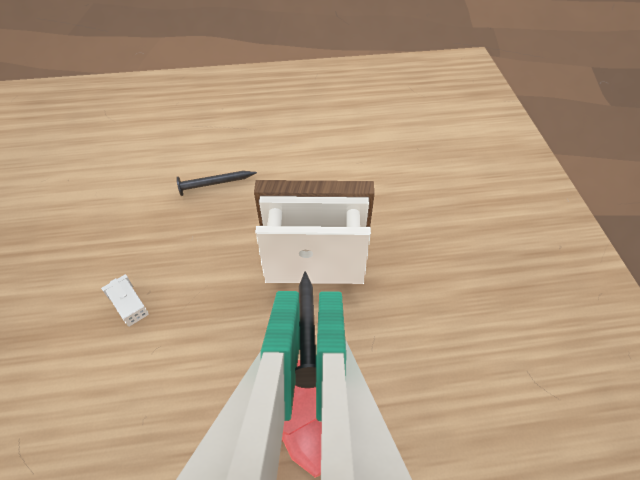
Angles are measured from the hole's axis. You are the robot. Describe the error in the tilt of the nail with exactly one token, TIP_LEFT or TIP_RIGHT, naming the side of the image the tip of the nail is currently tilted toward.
TIP_LEFT
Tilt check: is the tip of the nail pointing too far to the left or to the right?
left
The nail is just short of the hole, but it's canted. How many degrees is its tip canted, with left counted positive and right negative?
+3°
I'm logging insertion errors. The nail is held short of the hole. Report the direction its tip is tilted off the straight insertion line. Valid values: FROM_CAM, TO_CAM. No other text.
FROM_CAM
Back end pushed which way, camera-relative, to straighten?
Away from the camera.
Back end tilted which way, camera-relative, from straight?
Toward the camera.
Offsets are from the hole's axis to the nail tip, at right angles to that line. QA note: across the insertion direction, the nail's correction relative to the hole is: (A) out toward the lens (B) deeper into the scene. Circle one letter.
B
